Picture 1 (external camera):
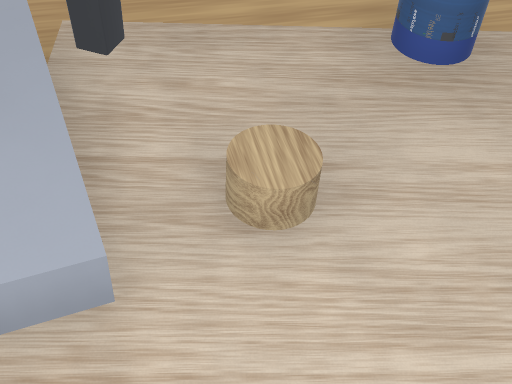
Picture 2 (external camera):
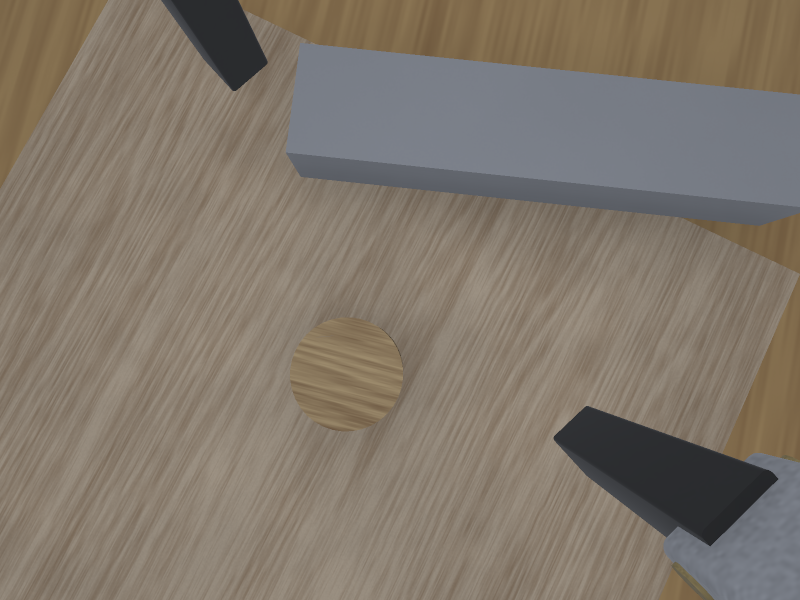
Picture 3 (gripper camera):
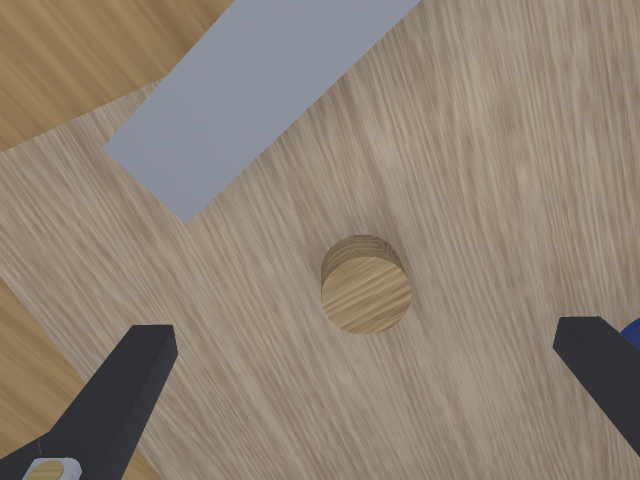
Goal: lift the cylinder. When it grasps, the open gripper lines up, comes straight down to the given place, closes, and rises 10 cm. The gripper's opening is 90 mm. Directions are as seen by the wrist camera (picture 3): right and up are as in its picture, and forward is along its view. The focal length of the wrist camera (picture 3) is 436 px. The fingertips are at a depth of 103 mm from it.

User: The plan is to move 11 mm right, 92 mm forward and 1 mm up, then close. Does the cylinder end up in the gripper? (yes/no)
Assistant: yes
